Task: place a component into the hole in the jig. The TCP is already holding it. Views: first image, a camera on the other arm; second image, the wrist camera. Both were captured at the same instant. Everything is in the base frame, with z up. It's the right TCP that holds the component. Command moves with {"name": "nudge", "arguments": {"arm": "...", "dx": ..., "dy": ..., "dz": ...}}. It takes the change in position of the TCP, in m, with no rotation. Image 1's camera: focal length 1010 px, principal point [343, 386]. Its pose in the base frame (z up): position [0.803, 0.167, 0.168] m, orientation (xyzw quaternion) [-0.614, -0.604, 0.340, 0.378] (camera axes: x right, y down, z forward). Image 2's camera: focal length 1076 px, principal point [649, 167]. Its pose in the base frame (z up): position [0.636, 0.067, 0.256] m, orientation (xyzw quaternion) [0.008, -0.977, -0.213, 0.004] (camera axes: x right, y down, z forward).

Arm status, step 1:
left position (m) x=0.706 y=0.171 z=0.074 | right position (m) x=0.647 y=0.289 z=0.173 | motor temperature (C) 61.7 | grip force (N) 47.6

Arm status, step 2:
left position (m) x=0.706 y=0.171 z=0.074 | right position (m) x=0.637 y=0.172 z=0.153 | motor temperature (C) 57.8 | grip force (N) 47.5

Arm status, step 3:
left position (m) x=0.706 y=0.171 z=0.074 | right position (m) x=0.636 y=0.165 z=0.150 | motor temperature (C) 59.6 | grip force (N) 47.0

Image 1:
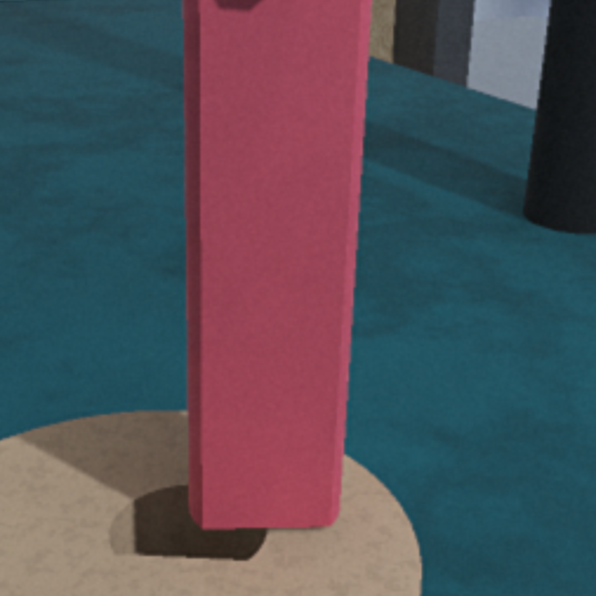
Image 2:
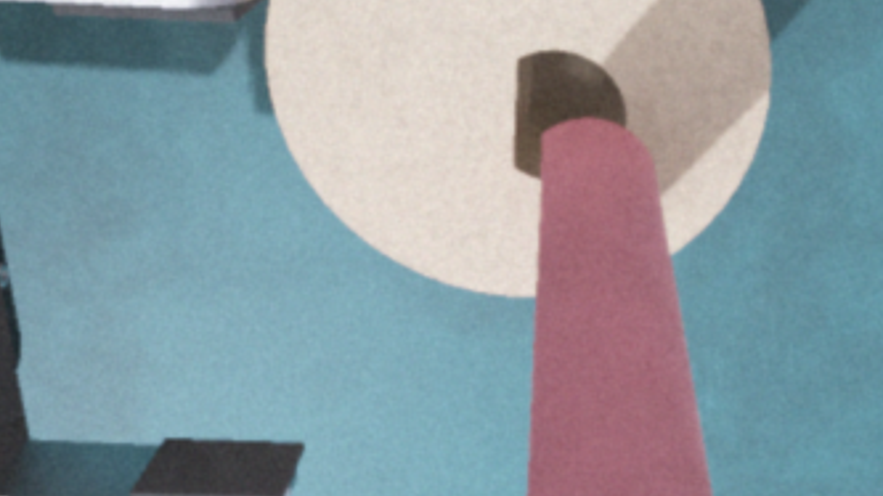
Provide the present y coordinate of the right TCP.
0.165 m

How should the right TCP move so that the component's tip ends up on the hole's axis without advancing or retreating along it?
{"name": "nudge", "arguments": {"arm": "right", "dx": 0.006, "dy": -0.014, "dz": 0.000}}

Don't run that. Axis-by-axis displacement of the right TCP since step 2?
x=-0.001 y=-0.007 z=-0.003
